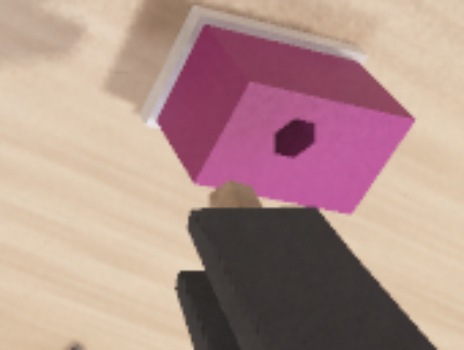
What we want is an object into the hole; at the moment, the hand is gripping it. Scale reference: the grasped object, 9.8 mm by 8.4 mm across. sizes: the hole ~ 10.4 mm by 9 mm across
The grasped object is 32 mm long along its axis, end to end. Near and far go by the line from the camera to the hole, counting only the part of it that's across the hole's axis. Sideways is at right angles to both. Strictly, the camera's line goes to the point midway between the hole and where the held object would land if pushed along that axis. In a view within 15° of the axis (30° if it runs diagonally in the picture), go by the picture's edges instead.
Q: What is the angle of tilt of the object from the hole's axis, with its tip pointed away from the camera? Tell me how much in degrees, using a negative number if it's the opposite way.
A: 5
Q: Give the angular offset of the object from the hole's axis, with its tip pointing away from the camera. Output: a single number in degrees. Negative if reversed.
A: 5
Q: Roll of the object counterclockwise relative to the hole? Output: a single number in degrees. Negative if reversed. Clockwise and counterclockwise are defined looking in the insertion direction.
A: -1
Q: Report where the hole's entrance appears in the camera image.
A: (294, 138)
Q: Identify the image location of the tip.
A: (229, 198)
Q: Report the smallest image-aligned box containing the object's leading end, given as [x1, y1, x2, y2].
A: [210, 182, 247, 214]
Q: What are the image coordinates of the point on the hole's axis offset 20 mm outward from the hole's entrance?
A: (335, 191)
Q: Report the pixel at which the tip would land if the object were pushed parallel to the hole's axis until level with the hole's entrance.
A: (196, 146)
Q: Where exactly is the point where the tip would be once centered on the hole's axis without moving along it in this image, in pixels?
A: (334, 189)
